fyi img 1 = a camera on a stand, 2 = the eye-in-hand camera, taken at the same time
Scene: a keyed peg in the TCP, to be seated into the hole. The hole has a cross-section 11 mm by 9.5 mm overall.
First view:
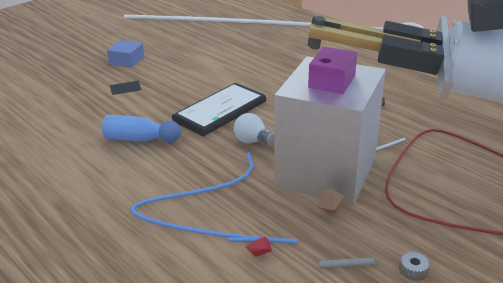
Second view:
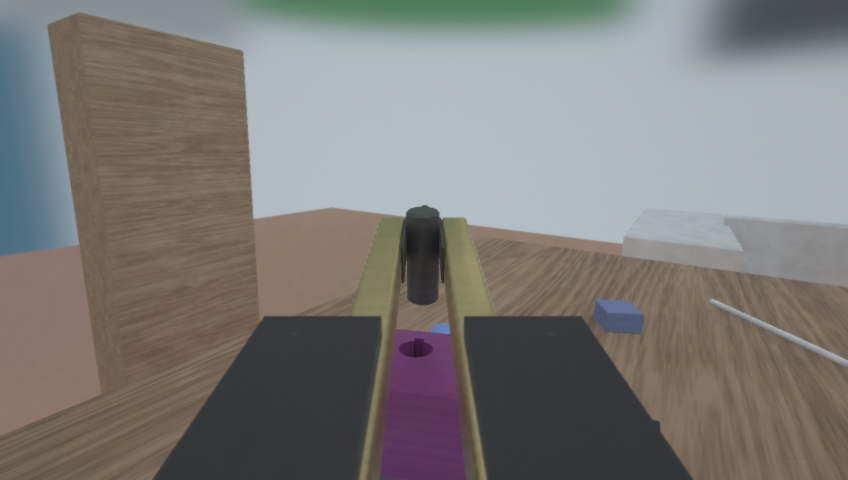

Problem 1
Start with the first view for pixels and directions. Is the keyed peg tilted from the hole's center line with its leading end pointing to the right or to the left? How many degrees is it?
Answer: Left, 8.2°

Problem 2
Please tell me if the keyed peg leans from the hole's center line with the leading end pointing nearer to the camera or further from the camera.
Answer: Further

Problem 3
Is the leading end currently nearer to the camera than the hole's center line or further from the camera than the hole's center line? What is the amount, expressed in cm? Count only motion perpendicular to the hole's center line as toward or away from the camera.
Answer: Further, 0.3 cm

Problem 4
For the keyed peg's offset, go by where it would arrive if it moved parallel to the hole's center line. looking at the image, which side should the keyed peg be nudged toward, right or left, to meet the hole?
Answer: right
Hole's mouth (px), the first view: (325, 60)
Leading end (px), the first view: (314, 47)
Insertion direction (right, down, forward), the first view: [0.02, 0.84, 0.55]
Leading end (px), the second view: (422, 298)
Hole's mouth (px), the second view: (415, 348)
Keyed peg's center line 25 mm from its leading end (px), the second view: (422, 217)
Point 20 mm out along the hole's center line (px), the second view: (417, 278)
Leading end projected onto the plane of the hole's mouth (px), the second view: (422, 331)
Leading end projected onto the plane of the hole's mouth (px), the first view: (313, 58)
